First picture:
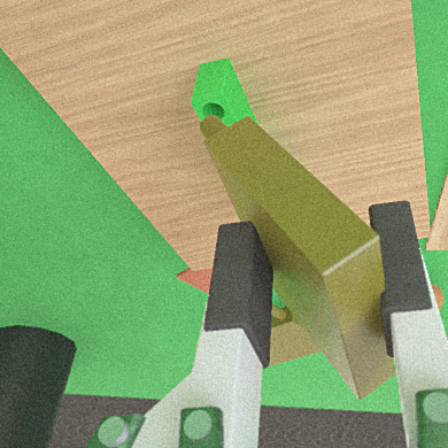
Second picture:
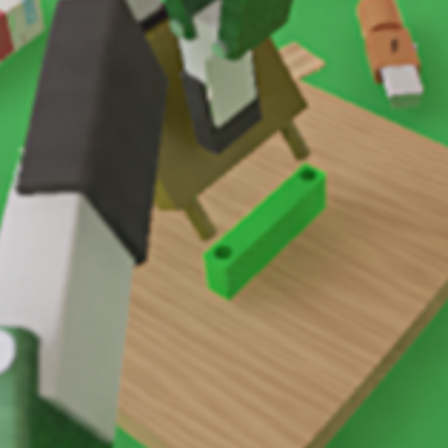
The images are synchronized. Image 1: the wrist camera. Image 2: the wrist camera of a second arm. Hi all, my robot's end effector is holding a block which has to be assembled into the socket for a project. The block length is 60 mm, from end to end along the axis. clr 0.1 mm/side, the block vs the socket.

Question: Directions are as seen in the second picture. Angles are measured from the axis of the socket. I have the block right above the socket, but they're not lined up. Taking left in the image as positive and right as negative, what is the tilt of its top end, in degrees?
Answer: 25°
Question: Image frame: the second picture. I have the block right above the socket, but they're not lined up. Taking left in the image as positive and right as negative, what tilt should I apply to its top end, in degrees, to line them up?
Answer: -25°
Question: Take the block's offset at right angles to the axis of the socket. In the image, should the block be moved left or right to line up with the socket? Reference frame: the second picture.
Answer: Right
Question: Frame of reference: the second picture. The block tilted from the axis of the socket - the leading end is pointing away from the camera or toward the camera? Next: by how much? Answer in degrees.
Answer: 24 deg toward
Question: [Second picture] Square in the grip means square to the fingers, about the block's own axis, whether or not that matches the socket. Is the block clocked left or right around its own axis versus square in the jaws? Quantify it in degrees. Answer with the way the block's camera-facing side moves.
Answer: 1 deg right
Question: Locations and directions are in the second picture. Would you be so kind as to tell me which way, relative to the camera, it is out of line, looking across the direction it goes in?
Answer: Toward the camera
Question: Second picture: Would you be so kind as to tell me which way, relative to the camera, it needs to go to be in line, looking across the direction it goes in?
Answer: Away from the camera
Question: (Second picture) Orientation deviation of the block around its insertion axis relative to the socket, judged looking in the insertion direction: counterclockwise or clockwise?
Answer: clockwise
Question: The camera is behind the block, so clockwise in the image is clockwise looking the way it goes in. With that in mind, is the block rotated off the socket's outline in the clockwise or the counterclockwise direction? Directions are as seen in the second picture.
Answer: It's rotated off in the clockwise direction.
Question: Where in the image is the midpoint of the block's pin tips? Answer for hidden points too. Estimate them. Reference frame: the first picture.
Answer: [235, 183]
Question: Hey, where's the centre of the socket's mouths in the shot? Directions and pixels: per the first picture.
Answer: [241, 165]
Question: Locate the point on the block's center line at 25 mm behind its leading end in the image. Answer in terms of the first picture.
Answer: [280, 235]
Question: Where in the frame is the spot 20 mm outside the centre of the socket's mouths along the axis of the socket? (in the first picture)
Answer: [236, 218]
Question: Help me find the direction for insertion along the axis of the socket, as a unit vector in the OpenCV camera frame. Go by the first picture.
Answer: [0.01, -0.81, 0.59]
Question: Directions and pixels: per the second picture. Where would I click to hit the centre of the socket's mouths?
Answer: [267, 212]
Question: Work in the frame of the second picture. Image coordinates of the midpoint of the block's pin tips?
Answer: [259, 195]
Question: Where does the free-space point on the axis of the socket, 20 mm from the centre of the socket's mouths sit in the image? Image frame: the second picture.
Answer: [264, 166]
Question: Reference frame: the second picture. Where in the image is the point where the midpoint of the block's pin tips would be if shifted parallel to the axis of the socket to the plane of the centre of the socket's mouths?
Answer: [260, 218]
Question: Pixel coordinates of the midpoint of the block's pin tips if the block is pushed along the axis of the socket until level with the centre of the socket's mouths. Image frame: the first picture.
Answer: [237, 158]
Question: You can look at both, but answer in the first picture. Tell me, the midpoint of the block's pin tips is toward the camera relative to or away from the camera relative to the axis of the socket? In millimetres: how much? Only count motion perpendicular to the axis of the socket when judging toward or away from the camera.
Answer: 3.0 mm toward
